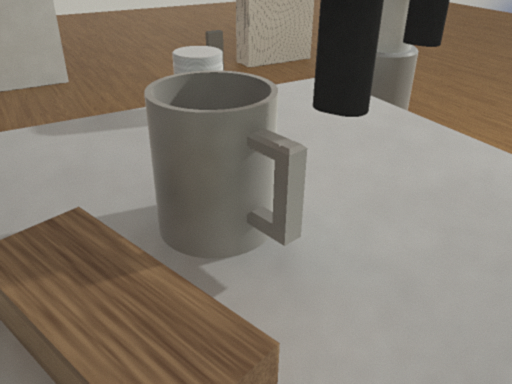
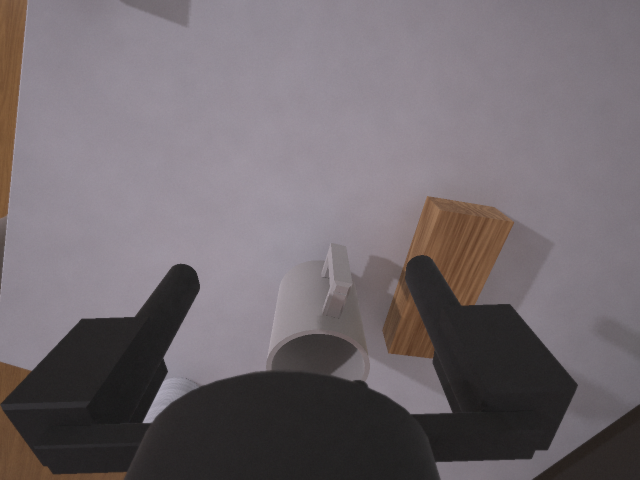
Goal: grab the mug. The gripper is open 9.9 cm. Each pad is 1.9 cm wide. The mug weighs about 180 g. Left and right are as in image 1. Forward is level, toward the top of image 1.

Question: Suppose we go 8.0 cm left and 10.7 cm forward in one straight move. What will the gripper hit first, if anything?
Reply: Nothing
